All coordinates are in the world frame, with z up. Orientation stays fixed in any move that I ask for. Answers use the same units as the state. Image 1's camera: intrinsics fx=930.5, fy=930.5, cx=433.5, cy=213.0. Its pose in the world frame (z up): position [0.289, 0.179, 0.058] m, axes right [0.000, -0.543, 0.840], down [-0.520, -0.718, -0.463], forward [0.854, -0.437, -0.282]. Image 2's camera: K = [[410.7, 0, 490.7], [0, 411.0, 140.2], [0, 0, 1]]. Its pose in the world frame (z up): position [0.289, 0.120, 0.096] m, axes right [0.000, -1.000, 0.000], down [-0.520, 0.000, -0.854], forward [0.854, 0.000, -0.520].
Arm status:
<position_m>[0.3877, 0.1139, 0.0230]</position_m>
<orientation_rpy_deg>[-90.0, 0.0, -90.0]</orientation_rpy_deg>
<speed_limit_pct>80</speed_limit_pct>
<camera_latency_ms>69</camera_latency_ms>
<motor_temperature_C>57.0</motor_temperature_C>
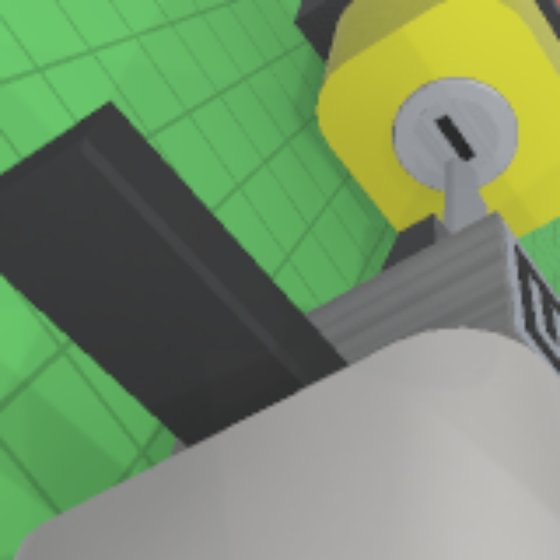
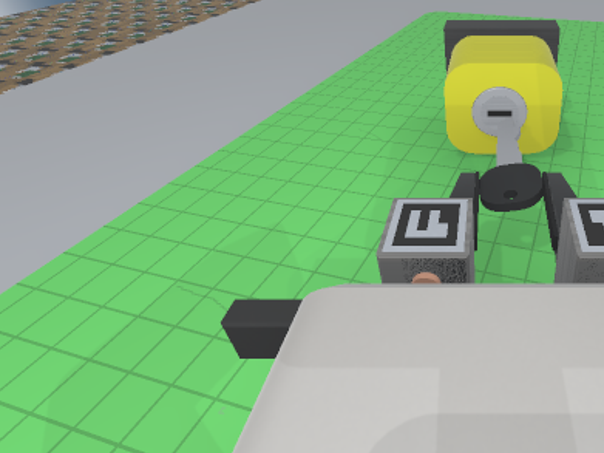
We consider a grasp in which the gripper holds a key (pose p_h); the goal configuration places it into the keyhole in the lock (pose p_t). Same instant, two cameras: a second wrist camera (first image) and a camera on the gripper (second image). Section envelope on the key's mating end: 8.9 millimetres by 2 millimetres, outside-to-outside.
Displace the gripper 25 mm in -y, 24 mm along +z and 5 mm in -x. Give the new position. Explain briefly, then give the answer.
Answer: Now at [0.3877, 0.1139, 0.0230]
Move by [-0.0050, -0.0250, 0.0240]
x: 0.3877 - 0.0050 = 0.3827
y: 0.1139 - 0.0250 = 0.0889
z: 0.0230 + 0.0240 = 0.0470
Answer: [0.3827, 0.0889, 0.0470]

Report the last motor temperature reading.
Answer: 57.0 C
